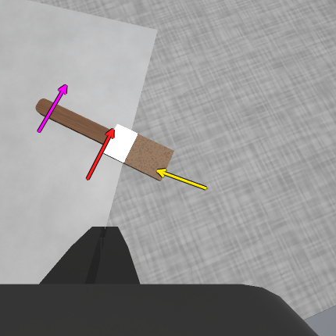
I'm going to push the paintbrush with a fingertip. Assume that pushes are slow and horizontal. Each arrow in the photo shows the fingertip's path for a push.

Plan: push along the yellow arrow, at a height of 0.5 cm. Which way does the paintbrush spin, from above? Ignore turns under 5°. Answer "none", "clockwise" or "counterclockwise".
none
